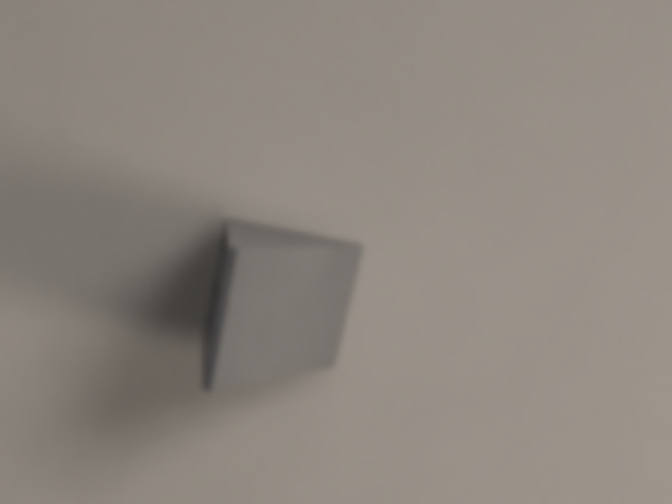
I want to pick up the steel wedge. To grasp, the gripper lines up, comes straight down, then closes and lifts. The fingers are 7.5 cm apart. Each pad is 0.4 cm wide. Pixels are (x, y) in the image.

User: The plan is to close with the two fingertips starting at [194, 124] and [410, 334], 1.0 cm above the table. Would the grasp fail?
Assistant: Yes.
